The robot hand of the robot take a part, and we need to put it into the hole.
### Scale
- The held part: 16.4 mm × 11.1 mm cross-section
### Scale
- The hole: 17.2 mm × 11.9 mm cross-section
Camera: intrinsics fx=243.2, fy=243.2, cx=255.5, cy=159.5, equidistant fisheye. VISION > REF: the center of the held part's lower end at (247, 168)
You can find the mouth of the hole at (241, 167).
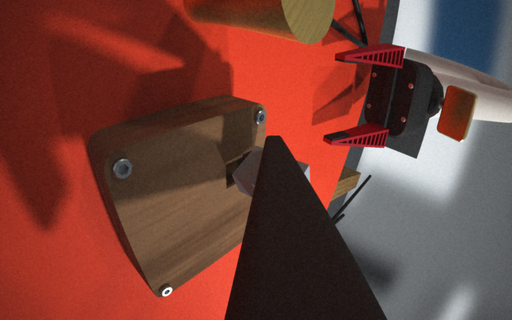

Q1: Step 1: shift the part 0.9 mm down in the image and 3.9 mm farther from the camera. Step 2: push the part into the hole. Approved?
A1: Not yet. Swing the part's rear end 4 degrees down in the image and 4 degrees closer to the camera, pivoting on its leading end. Turn it 23 degrees clockwise, as seen from its rear end. Then make that move, and push it straight in.

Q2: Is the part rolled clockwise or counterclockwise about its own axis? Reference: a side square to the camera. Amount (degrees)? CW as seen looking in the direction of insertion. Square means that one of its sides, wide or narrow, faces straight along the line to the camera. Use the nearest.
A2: 29 degrees clockwise

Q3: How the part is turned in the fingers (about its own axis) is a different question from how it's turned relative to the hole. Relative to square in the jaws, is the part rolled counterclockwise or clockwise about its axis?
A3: Counterclockwise
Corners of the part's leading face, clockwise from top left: (256, 145), (261, 163), (239, 191), (231, 174)
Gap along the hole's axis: 5.5 mm
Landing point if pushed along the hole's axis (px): (237, 163)
